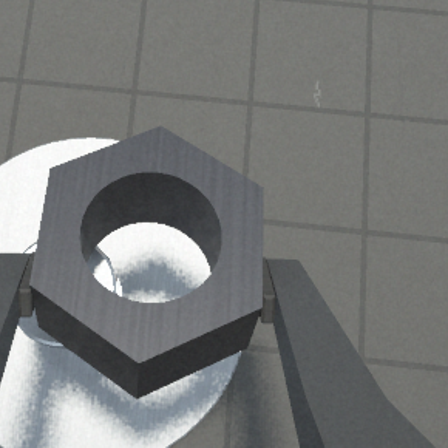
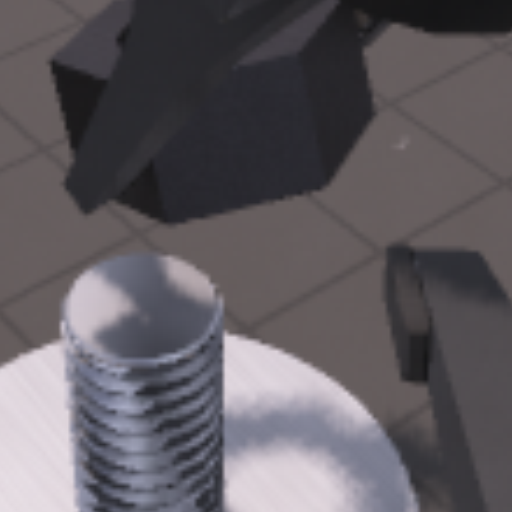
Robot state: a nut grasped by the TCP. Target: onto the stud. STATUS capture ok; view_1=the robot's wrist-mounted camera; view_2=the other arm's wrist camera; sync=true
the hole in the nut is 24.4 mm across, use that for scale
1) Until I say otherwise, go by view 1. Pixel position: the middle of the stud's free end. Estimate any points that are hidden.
(61, 288)

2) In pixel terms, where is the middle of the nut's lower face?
(147, 280)

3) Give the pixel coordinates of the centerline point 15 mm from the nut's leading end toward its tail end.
(150, 247)

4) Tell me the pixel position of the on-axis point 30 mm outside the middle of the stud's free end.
(45, 275)

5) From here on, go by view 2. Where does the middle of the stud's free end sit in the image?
(141, 304)

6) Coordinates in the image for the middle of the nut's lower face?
(228, 152)

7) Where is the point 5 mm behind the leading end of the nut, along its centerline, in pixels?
(221, 121)

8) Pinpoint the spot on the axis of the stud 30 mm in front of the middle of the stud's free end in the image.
(134, 140)

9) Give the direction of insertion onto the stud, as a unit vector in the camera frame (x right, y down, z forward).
[0.03, 0.87, 0.50]

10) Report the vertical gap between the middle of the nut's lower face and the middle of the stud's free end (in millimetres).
18

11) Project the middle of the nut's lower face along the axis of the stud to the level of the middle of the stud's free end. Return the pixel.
(229, 244)

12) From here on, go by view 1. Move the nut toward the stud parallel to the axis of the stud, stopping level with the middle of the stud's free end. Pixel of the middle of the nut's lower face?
(147, 288)

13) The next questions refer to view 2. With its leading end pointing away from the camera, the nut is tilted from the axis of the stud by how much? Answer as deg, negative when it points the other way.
-14

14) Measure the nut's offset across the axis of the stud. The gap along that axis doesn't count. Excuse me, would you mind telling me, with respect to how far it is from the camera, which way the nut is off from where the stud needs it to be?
Too far from the camera

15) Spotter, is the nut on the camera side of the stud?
No

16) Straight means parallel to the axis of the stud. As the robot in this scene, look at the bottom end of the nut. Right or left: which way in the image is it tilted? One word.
right

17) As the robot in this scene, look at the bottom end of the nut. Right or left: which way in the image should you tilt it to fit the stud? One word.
left

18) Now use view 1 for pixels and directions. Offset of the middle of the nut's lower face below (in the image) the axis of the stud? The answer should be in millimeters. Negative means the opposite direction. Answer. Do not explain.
0
